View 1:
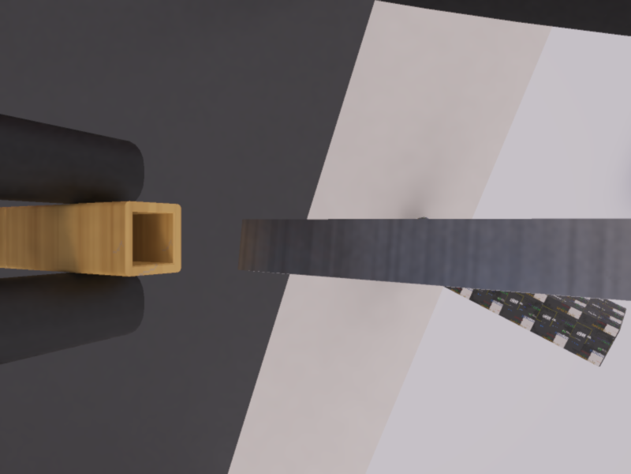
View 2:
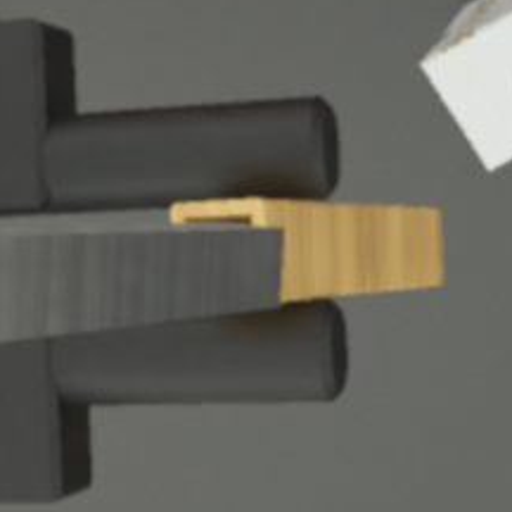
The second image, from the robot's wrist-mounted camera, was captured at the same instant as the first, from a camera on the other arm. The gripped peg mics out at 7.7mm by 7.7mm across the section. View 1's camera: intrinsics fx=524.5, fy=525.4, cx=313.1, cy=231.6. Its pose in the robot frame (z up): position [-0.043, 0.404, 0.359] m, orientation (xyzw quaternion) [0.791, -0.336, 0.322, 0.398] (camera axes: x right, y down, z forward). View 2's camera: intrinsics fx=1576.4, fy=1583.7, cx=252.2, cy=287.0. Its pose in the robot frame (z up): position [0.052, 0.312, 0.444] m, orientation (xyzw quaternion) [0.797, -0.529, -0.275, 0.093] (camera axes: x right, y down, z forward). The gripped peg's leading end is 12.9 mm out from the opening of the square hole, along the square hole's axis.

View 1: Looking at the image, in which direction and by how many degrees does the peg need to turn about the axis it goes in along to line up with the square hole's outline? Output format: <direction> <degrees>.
counterclockwise 7
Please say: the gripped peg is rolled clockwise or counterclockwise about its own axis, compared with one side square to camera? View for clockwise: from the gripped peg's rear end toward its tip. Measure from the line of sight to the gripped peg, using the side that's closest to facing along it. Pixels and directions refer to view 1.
Clockwise
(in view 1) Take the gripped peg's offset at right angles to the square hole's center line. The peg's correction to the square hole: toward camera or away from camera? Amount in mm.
Toward camera, 9 mm.
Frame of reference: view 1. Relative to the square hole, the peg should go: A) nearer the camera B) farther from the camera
A
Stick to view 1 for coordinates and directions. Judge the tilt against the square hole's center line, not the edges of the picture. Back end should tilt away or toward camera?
away
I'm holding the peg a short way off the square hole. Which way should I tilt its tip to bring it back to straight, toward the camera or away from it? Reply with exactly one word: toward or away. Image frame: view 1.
toward
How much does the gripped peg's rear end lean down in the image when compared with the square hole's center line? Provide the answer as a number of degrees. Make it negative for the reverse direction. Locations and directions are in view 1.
1
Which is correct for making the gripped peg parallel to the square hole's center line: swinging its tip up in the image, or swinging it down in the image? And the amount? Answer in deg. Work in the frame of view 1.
1° down
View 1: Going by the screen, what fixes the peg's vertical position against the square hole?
Bring it higher
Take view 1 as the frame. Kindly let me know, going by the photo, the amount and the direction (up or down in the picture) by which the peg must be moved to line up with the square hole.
Up, 1 mm
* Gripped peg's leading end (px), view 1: (256, 246)
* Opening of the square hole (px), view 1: (154, 238)
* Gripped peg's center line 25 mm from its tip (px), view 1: (397, 252)
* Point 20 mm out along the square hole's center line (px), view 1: (255, 239)
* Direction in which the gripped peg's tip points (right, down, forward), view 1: [-0.80, -0.01, 0.60]
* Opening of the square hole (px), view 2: (218, 252)
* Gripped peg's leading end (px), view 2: (249, 263)
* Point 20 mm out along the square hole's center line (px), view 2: (132, 255)
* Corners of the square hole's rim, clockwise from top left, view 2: (183, 217), (251, 213), (254, 289), (186, 291)
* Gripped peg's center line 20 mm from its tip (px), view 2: (140, 271)
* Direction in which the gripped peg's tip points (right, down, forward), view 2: [0.47, -0.05, 0.88]
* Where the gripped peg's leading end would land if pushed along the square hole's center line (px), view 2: (297, 261)
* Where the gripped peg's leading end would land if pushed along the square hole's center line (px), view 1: (196, 245)
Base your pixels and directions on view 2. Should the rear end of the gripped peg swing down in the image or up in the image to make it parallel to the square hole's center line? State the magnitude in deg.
1° up
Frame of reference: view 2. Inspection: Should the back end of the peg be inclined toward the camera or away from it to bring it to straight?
The back end should be inclined 5° toward the camera.
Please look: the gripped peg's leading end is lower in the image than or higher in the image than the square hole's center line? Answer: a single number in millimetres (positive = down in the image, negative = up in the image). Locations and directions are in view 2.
1
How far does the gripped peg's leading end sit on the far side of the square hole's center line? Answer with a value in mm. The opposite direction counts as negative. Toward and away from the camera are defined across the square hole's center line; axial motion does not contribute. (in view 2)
-9
